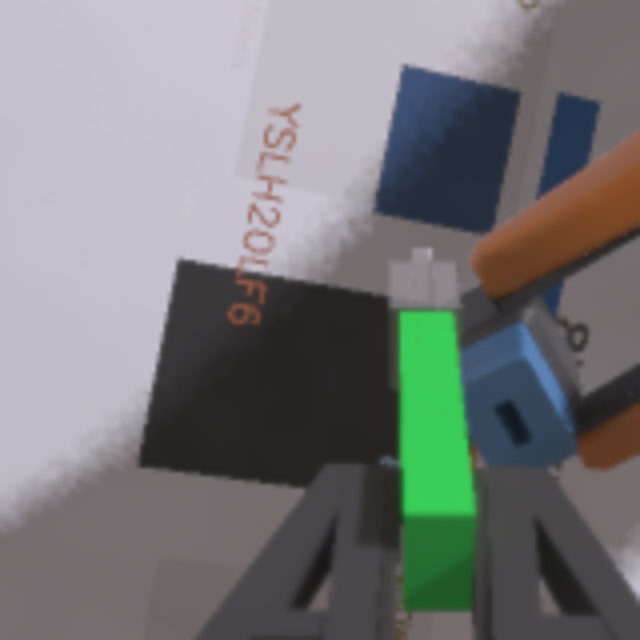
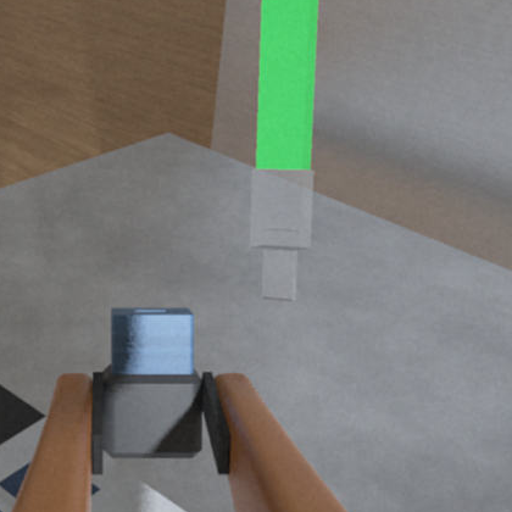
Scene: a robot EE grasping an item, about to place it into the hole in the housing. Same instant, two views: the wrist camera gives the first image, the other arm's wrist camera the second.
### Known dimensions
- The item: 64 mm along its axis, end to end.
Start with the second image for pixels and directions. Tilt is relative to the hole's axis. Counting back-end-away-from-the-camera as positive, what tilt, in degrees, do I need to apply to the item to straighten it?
2.4 degrees
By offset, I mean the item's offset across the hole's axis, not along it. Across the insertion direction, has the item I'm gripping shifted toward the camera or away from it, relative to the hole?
It has shifted away from the camera.
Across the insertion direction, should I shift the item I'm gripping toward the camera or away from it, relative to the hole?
I should shift it toward the camera.
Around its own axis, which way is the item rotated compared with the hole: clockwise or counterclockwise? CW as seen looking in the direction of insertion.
Clockwise
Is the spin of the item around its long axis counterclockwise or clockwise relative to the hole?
Clockwise
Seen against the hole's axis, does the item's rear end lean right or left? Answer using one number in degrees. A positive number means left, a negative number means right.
-1.5
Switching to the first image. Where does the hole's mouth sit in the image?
x=513, y=423
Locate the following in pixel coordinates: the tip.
x=420, y=272
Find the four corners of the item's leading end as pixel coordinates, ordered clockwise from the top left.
x=411, y=247, x=431, y=247, x=430, y=296, x=410, y=296
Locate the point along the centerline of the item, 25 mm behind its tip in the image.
x=426, y=361
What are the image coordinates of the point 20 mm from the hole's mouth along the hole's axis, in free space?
x=521, y=512
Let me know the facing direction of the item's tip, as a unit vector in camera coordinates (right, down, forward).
[-0.02, -0.33, 0.94]
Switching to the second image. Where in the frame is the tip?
x=278, y=299
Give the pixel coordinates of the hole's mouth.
x=151, y=311
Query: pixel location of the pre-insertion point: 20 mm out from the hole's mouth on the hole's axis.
x=151, y=194
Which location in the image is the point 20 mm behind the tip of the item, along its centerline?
x=282, y=181
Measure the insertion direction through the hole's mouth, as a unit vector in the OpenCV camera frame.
[0.00, 1.00, 0.06]
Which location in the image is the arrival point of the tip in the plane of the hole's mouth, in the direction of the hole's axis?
x=277, y=311
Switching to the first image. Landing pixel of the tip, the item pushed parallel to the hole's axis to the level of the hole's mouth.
x=421, y=265
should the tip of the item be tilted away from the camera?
no
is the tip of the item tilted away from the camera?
yes
